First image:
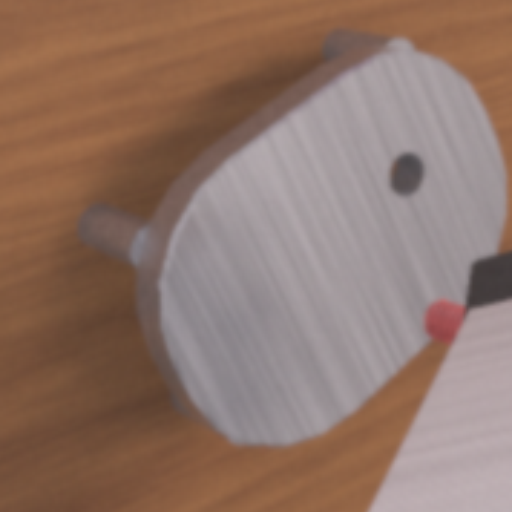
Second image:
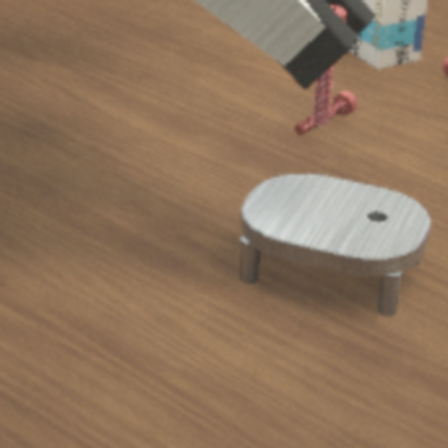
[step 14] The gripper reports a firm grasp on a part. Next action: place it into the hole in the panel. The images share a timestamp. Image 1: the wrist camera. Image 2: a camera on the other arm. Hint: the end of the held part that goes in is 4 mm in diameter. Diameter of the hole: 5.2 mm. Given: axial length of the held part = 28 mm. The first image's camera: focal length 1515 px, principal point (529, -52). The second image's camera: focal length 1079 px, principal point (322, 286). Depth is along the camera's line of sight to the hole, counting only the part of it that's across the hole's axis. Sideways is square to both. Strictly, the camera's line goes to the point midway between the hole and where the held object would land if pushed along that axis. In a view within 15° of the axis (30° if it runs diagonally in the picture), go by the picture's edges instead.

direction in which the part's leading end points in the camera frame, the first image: [-0.69, -0.05, 0.73]
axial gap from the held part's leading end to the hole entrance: 23.1 mm
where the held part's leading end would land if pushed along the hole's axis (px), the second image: (314, 204)
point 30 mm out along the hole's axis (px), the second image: (389, 108)
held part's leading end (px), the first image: (437, 319)
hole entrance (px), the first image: (406, 174)
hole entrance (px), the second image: (377, 216)
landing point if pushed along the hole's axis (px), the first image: (303, 267)
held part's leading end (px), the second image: (320, 122)
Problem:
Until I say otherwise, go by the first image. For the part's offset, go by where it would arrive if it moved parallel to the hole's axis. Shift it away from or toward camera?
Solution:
Away
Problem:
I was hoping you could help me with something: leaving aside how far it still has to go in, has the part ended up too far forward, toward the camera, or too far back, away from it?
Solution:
forward
